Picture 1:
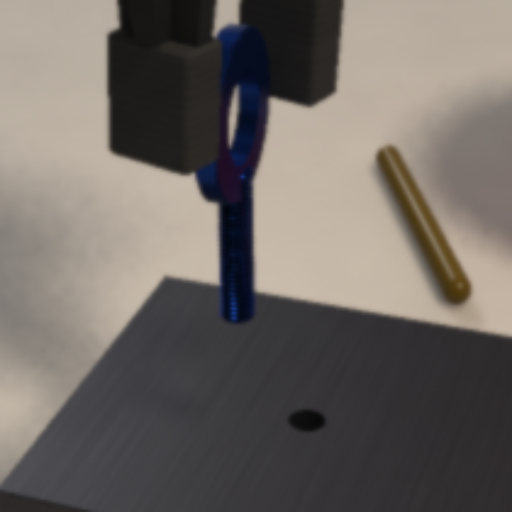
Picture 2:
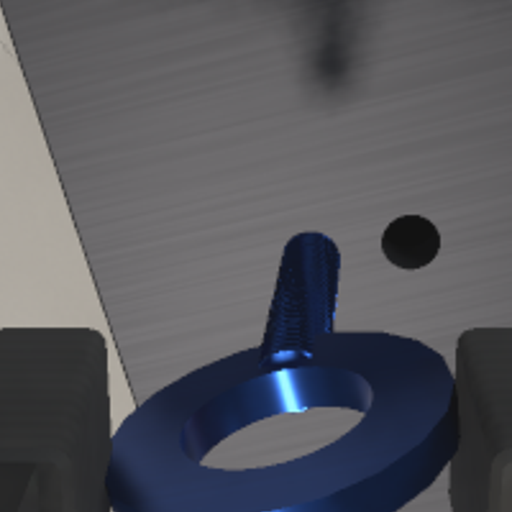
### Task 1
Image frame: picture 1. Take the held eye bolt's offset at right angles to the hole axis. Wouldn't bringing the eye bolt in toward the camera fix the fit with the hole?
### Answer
No

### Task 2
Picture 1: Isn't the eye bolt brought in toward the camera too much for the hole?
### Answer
Yes

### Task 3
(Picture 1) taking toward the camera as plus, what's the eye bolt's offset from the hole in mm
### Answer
+4.6 mm

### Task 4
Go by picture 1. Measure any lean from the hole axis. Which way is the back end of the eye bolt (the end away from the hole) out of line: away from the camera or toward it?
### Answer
Toward it

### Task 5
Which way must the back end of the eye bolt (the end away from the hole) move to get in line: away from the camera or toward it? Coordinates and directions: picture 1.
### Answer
Away from the camera

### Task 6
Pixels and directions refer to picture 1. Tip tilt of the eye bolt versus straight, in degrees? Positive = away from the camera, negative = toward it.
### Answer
+1.8°

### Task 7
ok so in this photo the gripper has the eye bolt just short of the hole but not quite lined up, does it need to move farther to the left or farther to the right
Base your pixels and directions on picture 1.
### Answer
farther to the right

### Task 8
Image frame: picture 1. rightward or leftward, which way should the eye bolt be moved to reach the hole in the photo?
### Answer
rightward

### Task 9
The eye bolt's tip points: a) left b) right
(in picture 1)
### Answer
b

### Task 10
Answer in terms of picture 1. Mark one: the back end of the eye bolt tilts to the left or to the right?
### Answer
left

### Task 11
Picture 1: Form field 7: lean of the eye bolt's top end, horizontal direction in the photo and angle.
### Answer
Left, 1.7°
